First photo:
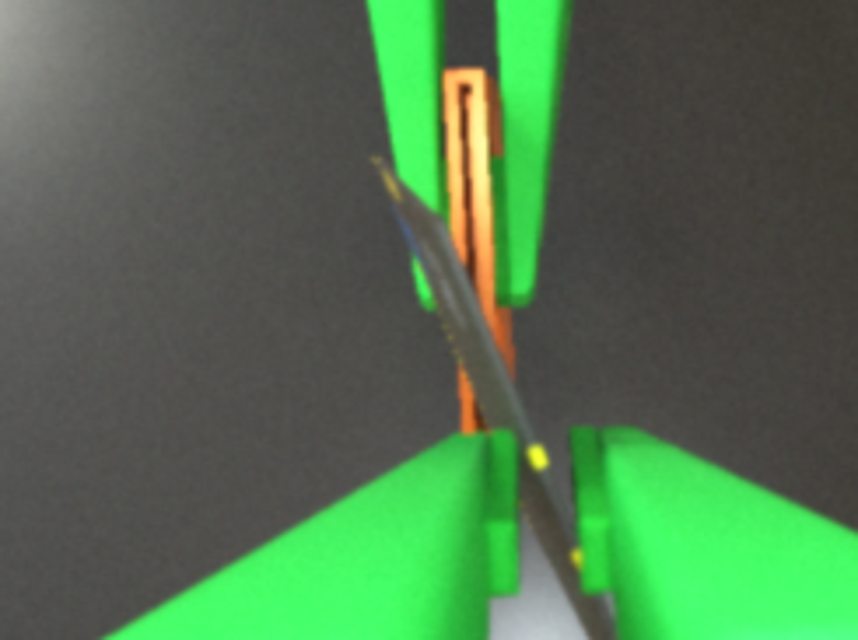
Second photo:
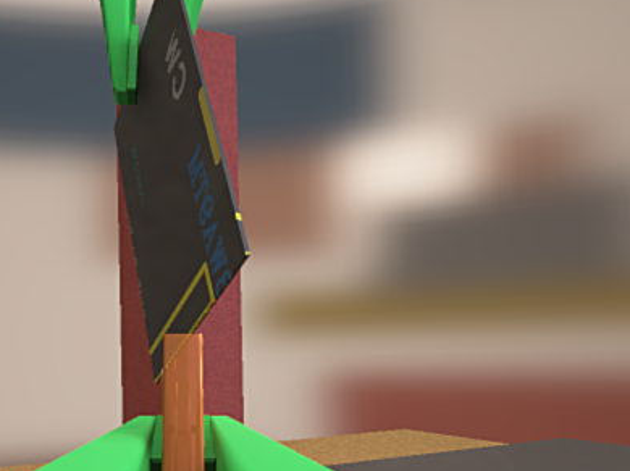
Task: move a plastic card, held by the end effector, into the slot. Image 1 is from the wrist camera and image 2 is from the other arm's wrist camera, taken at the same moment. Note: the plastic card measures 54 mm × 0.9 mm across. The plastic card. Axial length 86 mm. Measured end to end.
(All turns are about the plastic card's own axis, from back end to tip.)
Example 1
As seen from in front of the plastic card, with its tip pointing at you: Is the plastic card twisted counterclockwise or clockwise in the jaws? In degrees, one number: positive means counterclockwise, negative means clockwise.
-19.6
